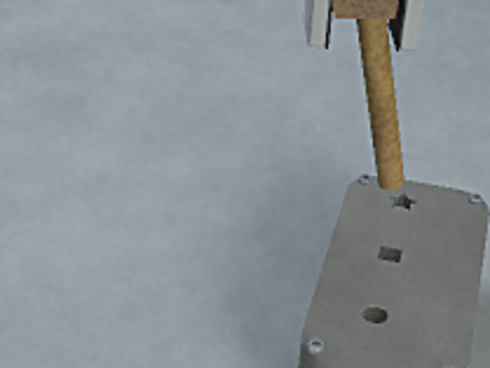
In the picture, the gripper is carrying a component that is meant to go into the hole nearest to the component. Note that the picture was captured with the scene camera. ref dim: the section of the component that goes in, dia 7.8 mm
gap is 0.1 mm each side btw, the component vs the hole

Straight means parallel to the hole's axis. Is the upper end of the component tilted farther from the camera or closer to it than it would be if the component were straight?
closer
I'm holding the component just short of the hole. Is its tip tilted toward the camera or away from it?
Away from the camera.
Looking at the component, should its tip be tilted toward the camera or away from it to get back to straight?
toward
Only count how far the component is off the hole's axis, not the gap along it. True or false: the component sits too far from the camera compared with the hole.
True
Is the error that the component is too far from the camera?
Yes
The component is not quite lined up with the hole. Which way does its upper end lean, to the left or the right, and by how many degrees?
To the left, 10°
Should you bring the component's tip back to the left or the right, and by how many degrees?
The left, 10°
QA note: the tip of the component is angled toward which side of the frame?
Right
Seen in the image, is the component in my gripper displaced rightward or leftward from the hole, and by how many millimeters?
Leftward, 1 mm
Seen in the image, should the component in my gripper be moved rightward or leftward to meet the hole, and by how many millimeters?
Rightward, 1 mm
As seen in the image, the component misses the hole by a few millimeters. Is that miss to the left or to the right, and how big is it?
To the left, 1 mm
